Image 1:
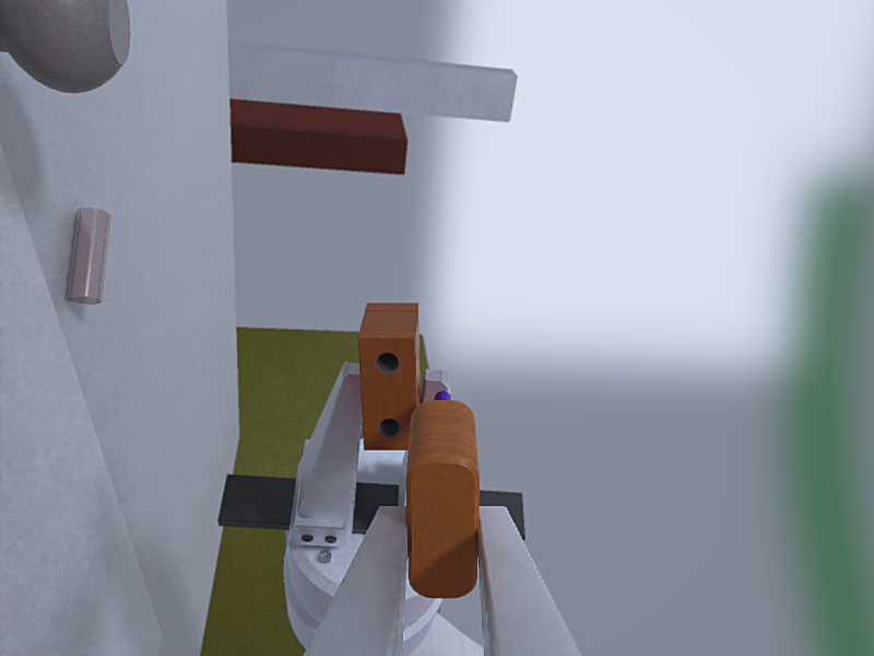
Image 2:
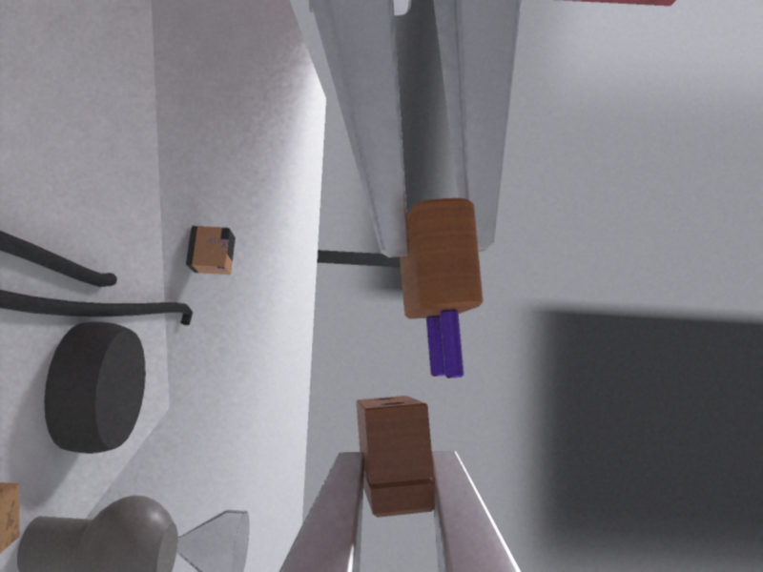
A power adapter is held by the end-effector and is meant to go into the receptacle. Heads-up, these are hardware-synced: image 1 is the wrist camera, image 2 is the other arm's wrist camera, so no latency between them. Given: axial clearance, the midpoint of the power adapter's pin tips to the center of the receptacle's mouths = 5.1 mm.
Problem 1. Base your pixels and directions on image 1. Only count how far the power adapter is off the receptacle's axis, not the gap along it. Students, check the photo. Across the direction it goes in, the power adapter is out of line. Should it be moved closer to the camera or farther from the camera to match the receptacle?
Closer
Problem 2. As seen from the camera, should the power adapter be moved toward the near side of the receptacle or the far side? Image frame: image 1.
near
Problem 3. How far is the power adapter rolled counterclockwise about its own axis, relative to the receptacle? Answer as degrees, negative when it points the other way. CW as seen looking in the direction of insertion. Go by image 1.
0
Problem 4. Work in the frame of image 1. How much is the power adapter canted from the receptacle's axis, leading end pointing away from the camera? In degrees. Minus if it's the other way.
0
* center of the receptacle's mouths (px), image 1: [388, 396]
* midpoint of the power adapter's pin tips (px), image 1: [442, 430]
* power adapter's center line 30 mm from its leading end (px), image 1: [442, 503]
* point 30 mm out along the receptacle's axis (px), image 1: [378, 462]
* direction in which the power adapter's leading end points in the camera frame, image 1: [0.01, -0.40, 0.92]
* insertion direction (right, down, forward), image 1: [0.01, -0.40, 0.92]
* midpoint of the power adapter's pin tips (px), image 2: [446, 376]
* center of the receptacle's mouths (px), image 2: [388, 401]
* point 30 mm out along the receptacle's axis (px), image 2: [378, 282]
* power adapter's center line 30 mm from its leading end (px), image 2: [435, 255]
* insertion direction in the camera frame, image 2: [0.08, 0.99, -0.11]
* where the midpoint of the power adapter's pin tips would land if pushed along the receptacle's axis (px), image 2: [448, 397]
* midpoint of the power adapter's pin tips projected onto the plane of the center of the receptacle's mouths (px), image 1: [442, 420]
